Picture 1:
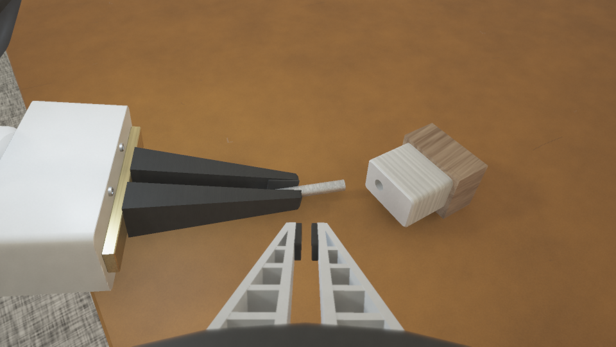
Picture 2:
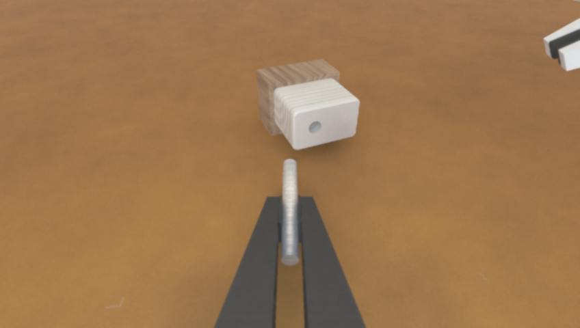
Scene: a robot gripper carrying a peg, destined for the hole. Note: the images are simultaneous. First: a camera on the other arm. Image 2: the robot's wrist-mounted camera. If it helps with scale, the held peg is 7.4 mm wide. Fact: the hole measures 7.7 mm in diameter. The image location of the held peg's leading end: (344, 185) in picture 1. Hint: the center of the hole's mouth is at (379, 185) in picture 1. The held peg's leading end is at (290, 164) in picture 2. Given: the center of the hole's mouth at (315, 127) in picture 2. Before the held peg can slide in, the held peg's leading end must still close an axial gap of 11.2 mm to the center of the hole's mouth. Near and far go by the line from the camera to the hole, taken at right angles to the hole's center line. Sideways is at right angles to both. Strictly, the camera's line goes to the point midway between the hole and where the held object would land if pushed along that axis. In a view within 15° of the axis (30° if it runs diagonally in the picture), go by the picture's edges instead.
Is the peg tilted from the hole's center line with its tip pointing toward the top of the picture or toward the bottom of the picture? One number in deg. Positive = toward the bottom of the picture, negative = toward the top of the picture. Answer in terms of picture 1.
16.8
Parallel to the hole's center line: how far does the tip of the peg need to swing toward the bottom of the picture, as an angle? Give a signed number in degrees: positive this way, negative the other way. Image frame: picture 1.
-16.8
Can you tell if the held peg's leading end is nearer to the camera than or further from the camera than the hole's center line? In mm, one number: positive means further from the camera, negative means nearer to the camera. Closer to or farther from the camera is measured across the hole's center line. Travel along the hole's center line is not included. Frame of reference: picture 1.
21.0
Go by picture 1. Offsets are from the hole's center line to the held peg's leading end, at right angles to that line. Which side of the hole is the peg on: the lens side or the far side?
the far side
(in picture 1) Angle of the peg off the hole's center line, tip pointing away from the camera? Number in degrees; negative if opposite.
-14.6
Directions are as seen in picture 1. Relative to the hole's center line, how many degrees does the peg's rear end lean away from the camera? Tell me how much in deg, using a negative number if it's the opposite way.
14.6
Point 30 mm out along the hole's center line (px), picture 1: (338, 204)
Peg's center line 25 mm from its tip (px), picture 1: (306, 190)
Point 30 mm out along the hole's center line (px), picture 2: (341, 157)
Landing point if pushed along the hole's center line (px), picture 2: (282, 152)
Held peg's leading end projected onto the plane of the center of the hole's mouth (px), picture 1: (358, 178)
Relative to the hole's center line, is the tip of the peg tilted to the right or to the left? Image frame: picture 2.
Right
